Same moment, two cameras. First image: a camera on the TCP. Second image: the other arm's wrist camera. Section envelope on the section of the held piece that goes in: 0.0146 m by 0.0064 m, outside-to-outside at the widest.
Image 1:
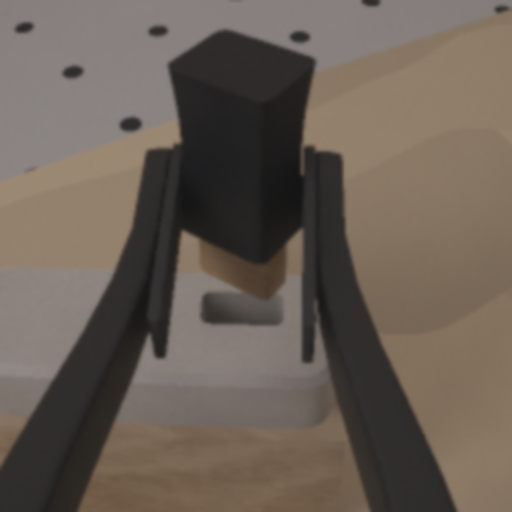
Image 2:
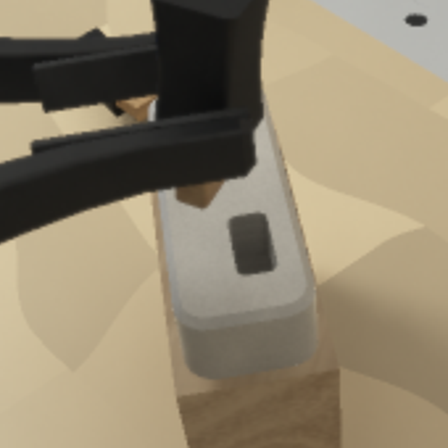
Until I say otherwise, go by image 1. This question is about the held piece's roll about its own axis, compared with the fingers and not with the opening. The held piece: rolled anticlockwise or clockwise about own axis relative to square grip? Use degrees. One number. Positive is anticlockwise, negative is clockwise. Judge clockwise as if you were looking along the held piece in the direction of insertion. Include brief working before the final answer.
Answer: Across its tip, its midline runs from [209, 260] to [276, 292]
Square in the fingers, that would run from [202, 274] to [283, 277]
So it's rolled about 32° clockwise
Answer: -32
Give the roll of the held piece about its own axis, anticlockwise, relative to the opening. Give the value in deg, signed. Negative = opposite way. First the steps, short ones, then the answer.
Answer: Across its tip, its midline runs from [209, 260] to [276, 292]
Matched to the opening, that would run from [202, 274] to [283, 277]
So it's rolled about 32° clockwise
Answer: -32
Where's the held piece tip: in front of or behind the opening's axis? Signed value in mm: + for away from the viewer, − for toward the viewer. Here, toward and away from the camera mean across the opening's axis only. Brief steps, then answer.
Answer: Image 1: tip at [242, 276], opening at [242, 308]
Image 2: tip at [206, 181], opening at [252, 243]
Let g be the gap along the axis, d the offset away from image 1's camera, and s the offset to the right in image 1
s ≈ 0.3 mm
In image 1 it looks 5.5 mm out along the axis: 0.6 g + 0.8 d = 5.5
In image 2 it looks -6.9 mm across the axis (right is positive): 0.99 d + 0.15 s = -6.9
Solving: g = 18.5 mm, d = -7.0 mm
Answer: -7.0
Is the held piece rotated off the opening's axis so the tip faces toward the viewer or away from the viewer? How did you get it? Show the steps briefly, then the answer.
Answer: Tip at [242, 276]
30 mm back along its center line: [242, 130]
If it were straight, that would be at [238, 146]
The difference has a component of 17.7 px away from the viewer
At about 4.55 px/mm, that's 17.7 / 4.55 = 3.9 mm
Its top leans asin(3.9 / 30) = 7° that way, so its tip points toward the viewer
Answer: toward
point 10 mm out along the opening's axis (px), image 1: [241, 275]
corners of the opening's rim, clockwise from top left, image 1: [202, 291], [284, 293], [284, 326], [198, 323]
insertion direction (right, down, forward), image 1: [-0.01, 0.70, 0.71]
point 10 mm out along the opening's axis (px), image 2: [247, 205]
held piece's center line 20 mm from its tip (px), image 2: [209, 92]
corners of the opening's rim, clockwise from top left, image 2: [226, 217], [265, 210], [279, 270], [237, 277]
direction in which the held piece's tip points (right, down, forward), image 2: [-0.08, 0.75, 0.66]
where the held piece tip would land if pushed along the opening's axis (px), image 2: [216, 251]
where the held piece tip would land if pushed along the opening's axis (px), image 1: [244, 338]
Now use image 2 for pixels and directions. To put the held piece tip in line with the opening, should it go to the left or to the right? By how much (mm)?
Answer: right, 6.9 mm
